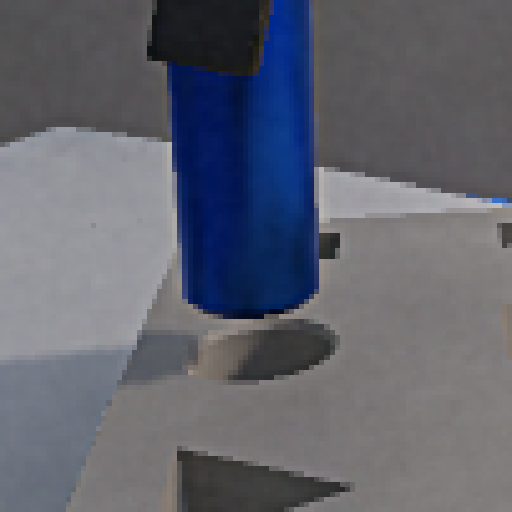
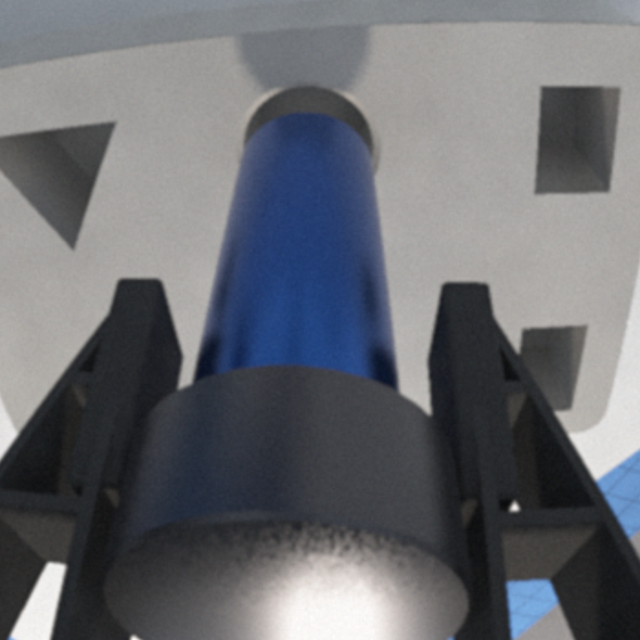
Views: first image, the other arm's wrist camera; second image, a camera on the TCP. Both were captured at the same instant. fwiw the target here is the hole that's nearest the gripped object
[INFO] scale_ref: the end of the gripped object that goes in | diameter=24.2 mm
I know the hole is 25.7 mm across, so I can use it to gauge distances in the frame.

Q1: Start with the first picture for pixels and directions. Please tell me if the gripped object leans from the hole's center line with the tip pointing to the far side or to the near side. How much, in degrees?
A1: 0°
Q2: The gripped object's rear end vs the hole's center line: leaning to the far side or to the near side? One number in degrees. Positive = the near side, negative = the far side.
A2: 0
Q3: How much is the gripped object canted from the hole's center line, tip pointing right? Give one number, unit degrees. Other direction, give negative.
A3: -4
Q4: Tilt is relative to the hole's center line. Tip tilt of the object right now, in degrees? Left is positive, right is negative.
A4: +4°
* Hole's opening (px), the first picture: [259, 349]
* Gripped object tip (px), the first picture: [251, 298]
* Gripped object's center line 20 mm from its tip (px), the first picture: [246, 190]
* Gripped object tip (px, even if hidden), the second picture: [306, 169]
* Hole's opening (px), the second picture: [308, 150]
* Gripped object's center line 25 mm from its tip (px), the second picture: [303, 243]
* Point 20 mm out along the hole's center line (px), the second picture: [303, 194]
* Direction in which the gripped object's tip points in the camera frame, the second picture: [0.03, -0.61, 0.79]
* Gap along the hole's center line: 9.7 mm
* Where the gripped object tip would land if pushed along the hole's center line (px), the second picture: [308, 149]
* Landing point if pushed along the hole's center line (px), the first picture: [258, 348]
